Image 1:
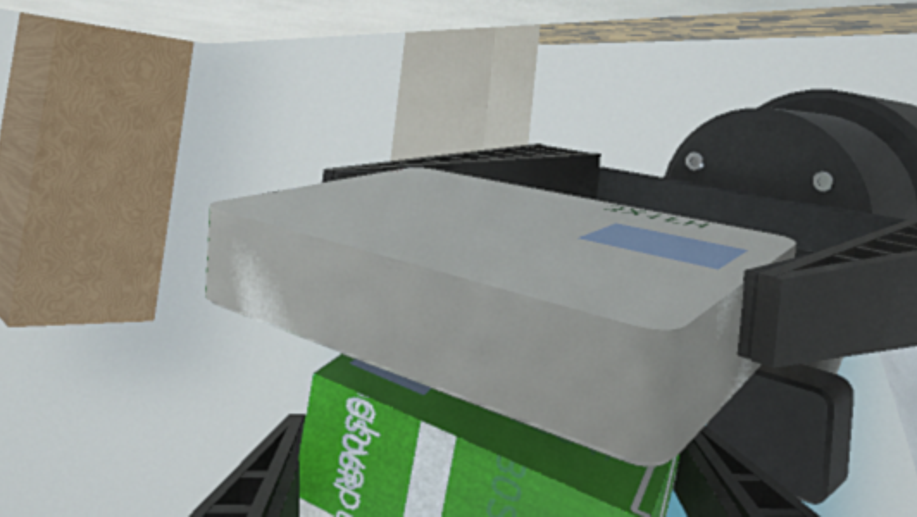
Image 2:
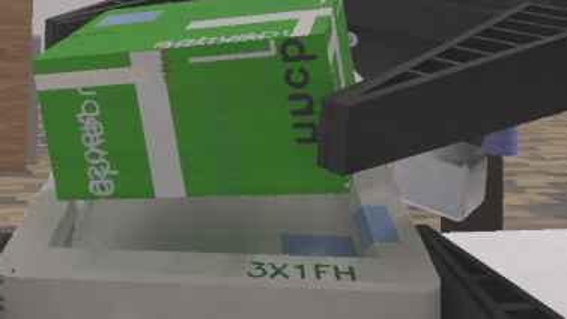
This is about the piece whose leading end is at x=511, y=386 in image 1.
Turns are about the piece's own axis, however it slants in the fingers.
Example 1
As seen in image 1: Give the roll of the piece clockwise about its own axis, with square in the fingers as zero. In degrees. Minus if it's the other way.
25
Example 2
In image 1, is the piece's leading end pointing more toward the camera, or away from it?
Toward
